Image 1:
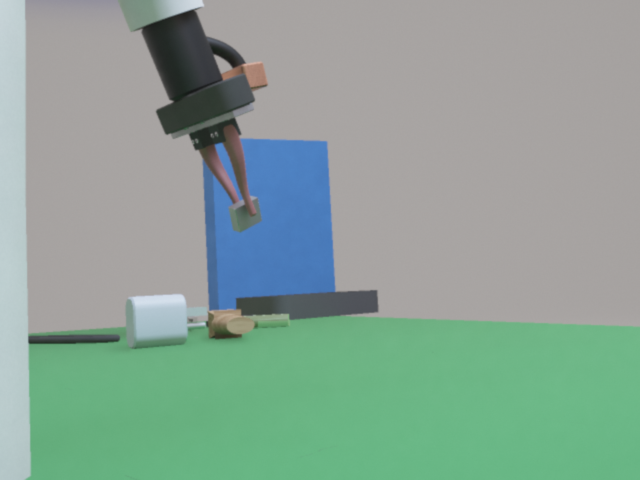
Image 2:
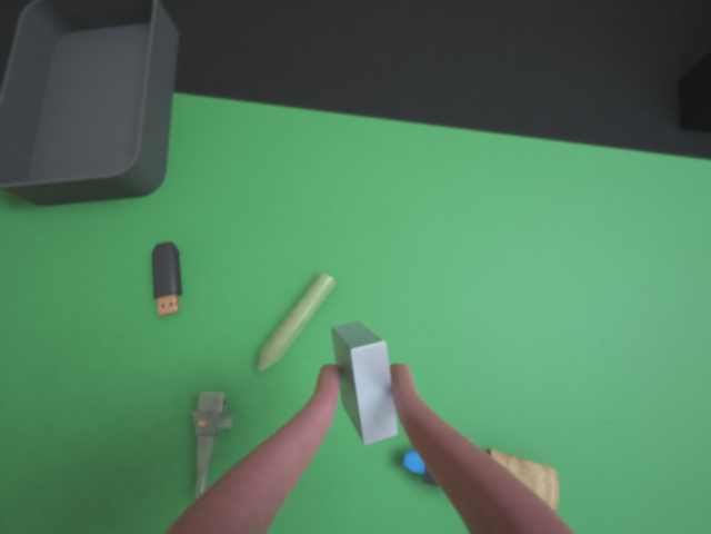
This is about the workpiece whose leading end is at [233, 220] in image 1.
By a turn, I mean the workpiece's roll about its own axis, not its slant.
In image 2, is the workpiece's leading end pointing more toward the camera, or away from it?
Away
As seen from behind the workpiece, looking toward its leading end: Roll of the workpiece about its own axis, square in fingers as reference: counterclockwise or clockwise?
Counterclockwise
